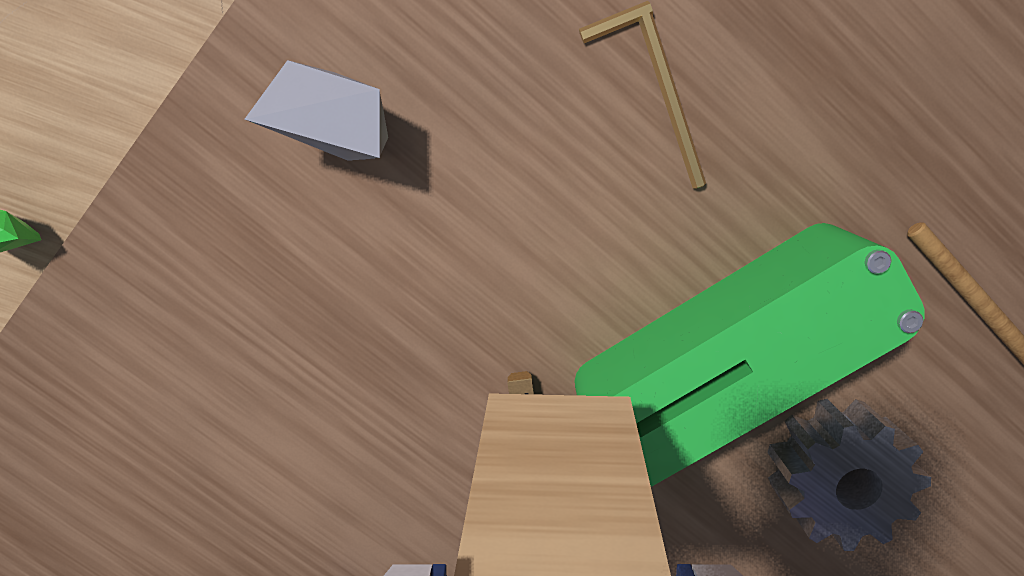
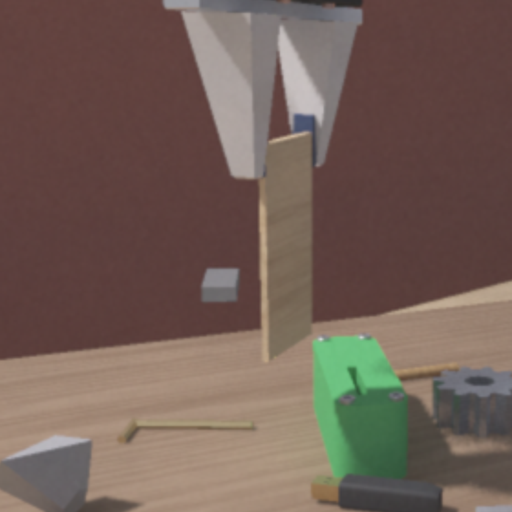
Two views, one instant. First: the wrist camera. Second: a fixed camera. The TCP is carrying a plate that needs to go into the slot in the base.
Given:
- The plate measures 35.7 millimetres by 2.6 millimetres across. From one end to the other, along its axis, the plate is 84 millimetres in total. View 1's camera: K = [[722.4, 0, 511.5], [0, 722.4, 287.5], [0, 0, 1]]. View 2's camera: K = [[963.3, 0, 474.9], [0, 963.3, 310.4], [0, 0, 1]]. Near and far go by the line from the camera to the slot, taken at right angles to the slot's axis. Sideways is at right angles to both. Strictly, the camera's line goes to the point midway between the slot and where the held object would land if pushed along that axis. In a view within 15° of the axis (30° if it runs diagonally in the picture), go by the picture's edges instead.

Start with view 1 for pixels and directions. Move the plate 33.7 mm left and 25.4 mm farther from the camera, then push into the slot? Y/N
No. That move goes the wrong way. Swing the plate's rear end 4 degrees right, pivoting on its tip. Roll it 33 degrees counterclockwise, as seen from its rear end. Move the plate 33.7 mm right and 25.4 mm farther from the camera. Then slide it straight in.
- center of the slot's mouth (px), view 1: (692, 399)
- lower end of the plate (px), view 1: (559, 399)
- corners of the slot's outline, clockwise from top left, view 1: (632, 425), (745, 359), (753, 372), (640, 437)
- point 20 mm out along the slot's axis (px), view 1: (710, 430)
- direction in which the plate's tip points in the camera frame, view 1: [0.05, -0.30, 0.95]
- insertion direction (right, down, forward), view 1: [0.00, -0.27, 0.96]
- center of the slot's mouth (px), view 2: (357, 380)
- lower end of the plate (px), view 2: (288, 347)
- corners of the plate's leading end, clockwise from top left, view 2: (262, 361), (306, 333), (312, 333), (268, 362)
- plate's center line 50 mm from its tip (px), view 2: (287, 226)
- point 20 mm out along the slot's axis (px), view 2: (357, 336)
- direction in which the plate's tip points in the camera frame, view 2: [-0.05, 0.95, 0.32]
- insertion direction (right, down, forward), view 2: [-0.03, 0.97, 0.26]
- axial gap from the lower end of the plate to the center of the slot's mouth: 25.3 mm
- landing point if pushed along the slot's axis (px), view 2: (289, 406)
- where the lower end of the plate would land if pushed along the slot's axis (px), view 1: (553, 362)
